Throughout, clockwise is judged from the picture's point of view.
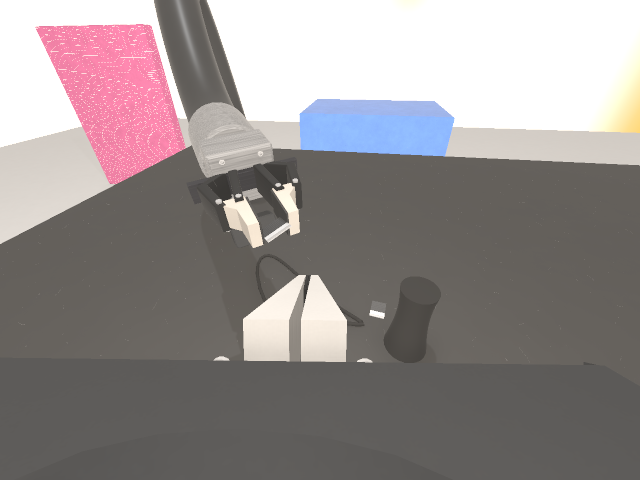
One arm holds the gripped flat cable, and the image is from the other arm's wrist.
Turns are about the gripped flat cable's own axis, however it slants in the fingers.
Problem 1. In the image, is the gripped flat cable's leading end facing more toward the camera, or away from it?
toward
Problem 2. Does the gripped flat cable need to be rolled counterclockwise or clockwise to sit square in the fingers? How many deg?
18° clockwise
